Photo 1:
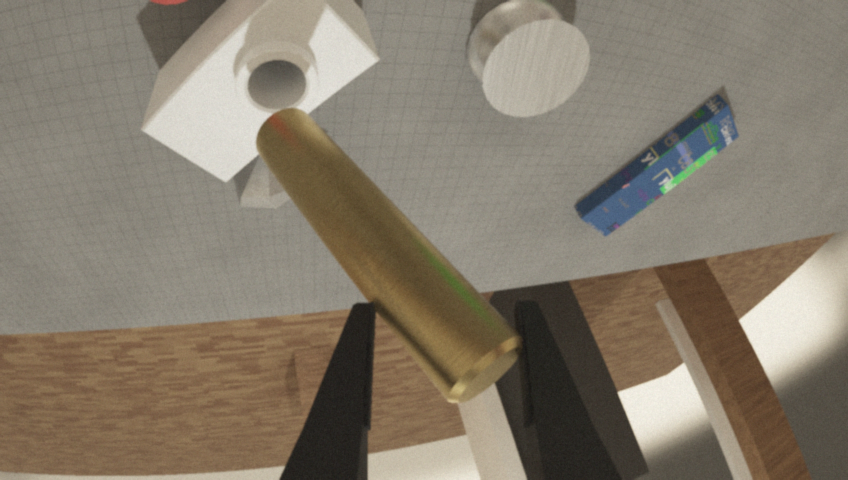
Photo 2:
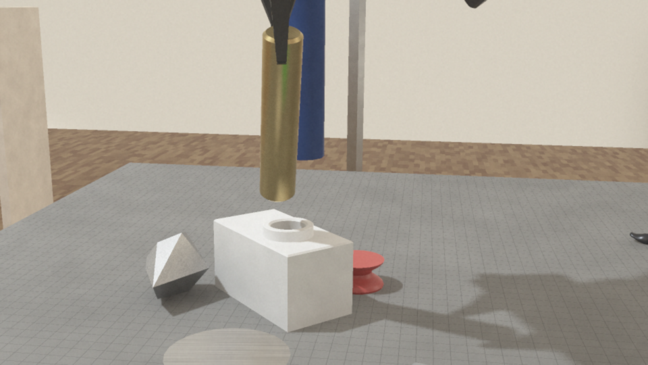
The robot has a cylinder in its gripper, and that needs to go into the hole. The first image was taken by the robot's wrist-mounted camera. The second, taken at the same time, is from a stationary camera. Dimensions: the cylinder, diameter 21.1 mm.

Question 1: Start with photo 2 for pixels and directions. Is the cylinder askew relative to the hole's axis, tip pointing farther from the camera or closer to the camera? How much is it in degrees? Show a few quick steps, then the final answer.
If it were straight, the cylinder would be seen about 76° from end-on
It's seen about 53° from end-on
Its rear end leans 76 - 53 = 23° closer to the camera, so its tip points farther from the camera
=> Farther, 23 degrees

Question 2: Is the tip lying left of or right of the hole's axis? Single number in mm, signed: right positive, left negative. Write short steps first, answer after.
Tip at (277, 192), hole at (288, 223)
Gap along the axis ≈ 19.3 mm
Pushed straight in, it lands at (277, 224)
Its miss has a component of 10.7 px left
Scale that way ≈ 1.67 px/mm
Offset = 10.7 / 1.67 = 6.4 mm
=> -6.4

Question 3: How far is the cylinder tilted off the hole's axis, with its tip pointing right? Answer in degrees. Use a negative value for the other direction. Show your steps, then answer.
Tip at (277, 192)
50 mm back along its center line: (279, 120)
If it were straight, that would be at (276, 108)
The difference has a component of 3.1 px right
At about 1.77 px/mm, that's 3.1 / 1.77 = 1.8 mm
Its rear end leans asin(1.8 / 50) = 2° that way, so its tip points left
=> -2

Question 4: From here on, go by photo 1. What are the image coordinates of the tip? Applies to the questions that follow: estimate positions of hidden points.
(283, 133)

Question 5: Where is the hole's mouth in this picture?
(277, 87)

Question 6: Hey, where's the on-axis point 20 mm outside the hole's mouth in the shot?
(277, 120)

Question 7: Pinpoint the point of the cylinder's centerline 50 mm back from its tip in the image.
(359, 225)

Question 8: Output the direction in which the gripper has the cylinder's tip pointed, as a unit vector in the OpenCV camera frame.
[-0.60, -0.63, 0.50]

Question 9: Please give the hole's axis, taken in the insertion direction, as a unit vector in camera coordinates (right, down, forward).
[-0.24, -0.78, 0.57]

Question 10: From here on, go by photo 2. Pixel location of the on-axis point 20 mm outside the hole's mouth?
(288, 191)

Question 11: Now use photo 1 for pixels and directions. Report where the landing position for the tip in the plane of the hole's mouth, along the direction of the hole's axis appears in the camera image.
(281, 100)
